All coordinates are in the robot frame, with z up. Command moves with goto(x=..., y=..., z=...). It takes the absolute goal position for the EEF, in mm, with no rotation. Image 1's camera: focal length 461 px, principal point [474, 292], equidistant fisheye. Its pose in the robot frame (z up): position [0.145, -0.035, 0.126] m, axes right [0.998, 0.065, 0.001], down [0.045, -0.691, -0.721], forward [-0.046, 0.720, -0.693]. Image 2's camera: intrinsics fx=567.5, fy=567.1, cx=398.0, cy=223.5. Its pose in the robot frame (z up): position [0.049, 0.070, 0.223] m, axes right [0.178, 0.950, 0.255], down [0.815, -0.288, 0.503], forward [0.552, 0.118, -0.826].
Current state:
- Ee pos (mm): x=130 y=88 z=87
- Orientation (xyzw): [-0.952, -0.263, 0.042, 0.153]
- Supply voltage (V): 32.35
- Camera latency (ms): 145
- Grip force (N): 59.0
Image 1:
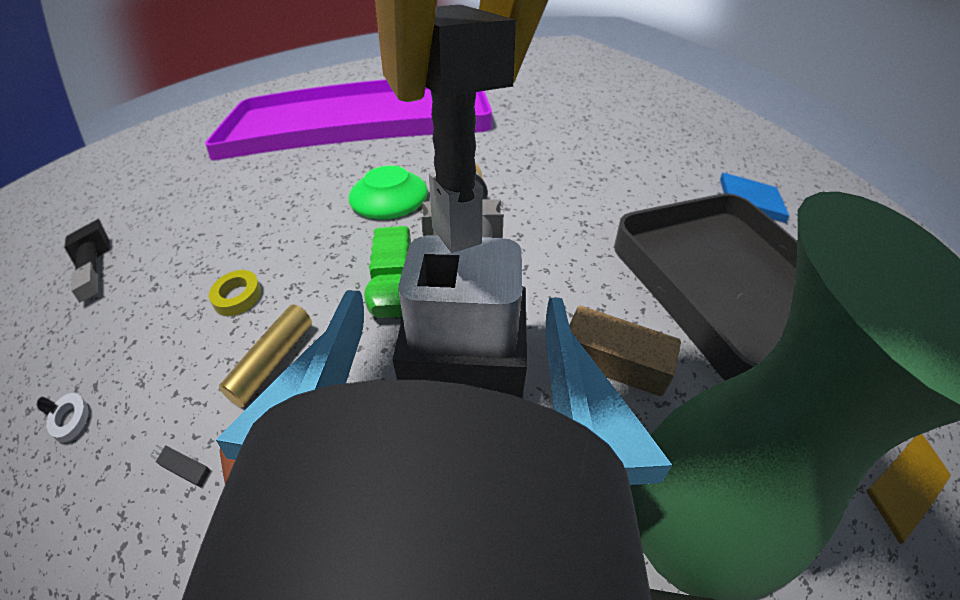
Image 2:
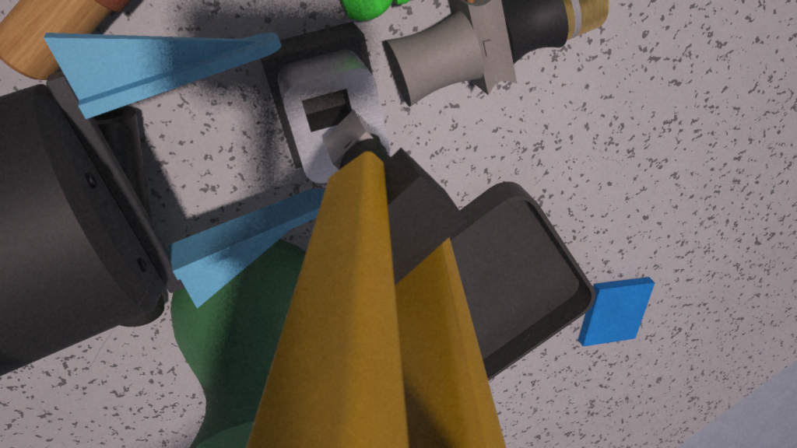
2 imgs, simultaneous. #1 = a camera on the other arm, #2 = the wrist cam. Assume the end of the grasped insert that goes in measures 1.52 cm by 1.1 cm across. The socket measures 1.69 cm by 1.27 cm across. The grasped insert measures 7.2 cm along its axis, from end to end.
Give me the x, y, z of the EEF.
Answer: x=130 y=88 z=87

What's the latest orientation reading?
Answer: [-0.952, -0.263, 0.042, 0.153]

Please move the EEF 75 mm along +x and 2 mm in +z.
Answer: goto(x=205, y=88, z=89)
